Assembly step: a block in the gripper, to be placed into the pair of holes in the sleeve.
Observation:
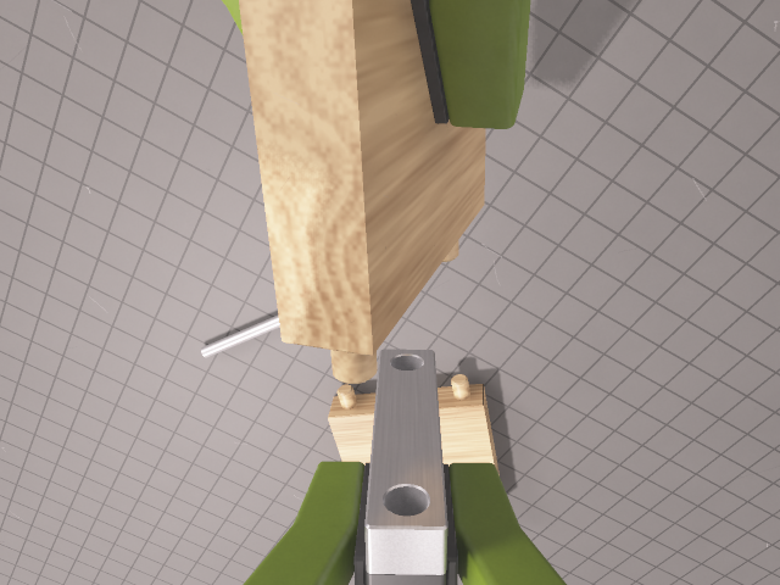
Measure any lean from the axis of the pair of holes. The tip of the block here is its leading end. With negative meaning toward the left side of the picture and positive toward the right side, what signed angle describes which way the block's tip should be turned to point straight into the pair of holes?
-2°
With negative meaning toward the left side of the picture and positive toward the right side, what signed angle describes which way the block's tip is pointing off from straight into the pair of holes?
+2°
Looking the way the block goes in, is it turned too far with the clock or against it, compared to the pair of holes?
With it
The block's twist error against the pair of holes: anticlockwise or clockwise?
The twist error is clockwise.
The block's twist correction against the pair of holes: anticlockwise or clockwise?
The twist correction is anticlockwise.
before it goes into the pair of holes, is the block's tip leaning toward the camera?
no
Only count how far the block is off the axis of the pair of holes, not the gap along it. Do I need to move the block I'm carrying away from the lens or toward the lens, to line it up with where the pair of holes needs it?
I need to move it away from the lens.
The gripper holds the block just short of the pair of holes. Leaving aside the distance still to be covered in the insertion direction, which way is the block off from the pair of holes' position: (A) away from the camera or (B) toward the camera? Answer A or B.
B
